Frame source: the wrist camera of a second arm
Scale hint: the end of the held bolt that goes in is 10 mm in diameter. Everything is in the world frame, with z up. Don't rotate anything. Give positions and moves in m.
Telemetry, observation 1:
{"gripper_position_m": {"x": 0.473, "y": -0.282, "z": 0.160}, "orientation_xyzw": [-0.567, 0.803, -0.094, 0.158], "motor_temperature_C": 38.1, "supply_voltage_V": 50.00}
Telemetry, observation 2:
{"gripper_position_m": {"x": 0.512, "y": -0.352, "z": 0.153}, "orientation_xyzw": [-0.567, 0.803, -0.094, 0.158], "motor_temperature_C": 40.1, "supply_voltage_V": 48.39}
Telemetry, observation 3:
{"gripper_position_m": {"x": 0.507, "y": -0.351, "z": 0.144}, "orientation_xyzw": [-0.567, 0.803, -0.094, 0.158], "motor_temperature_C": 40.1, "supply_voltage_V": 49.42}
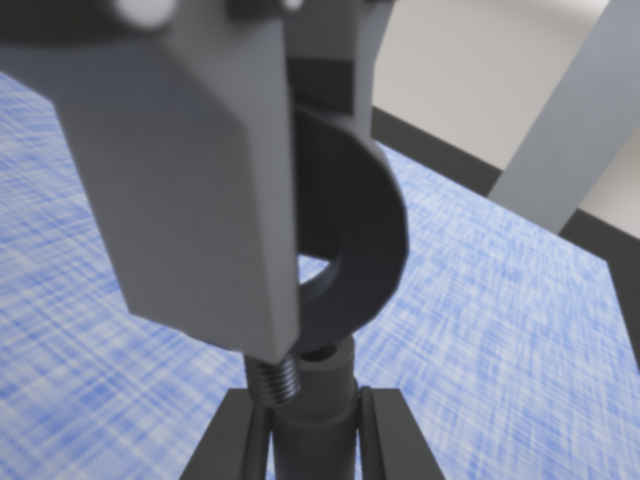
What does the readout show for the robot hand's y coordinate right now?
-0.351 m
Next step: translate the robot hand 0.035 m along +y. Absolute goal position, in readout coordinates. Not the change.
{"x": 0.507, "y": -0.316, "z": 0.144}
